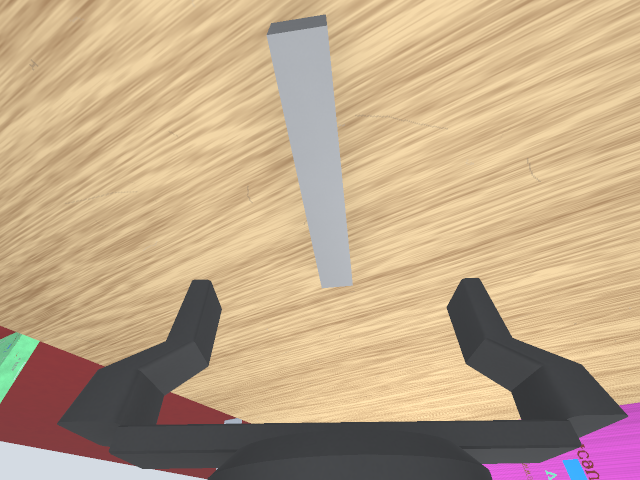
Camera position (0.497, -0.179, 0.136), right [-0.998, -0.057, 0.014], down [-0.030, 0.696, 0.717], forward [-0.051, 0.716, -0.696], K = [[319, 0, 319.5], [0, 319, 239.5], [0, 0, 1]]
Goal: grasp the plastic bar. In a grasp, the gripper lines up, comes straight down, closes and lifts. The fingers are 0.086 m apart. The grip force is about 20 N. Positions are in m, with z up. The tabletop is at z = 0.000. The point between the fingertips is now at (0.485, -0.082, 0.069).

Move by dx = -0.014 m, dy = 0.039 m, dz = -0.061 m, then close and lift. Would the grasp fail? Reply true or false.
false

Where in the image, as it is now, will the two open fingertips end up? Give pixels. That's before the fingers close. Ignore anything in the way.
(274, 247) and (420, 246)
